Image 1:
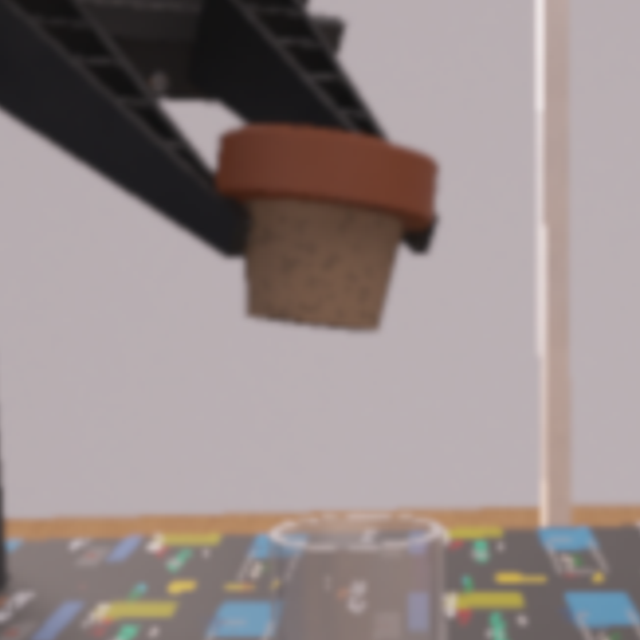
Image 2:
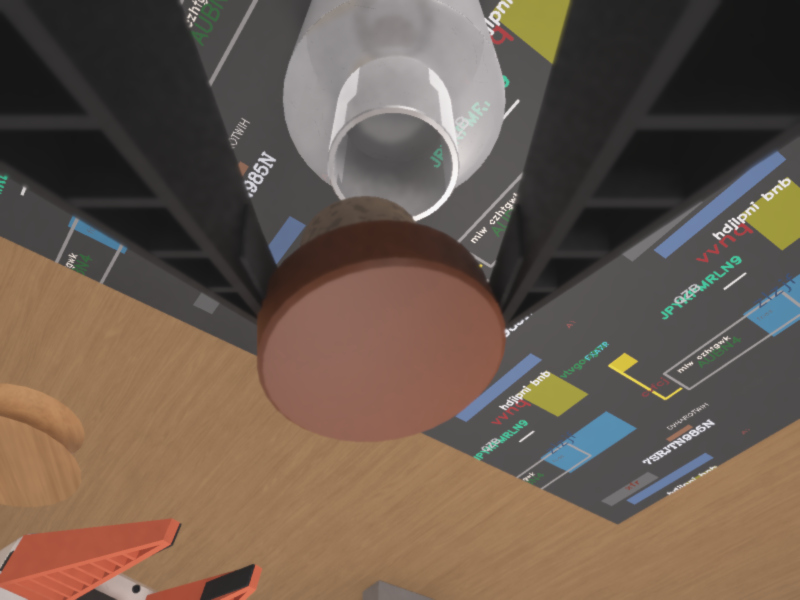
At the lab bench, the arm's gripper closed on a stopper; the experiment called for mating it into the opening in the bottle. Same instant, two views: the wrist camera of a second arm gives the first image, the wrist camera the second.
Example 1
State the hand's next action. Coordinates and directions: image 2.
Tilt the stopper's tail end 9° left, pivoting on its leading end. Shift the stopper 6.9 mm right and 3.5 mm away from the camera. Then push it straight in.
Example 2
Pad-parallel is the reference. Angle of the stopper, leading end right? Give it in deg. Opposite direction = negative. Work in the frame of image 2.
-9
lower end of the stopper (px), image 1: (312, 324)
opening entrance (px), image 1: (356, 530)
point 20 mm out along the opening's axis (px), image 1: (353, 437)
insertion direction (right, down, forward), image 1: [0.01, 0.99, 0.16]
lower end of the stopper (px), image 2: (361, 249)
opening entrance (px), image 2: (393, 169)
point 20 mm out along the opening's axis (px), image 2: (392, 207)
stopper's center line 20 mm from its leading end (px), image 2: (373, 306)
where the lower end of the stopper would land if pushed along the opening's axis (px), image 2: (368, 156)
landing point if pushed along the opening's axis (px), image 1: (319, 532)
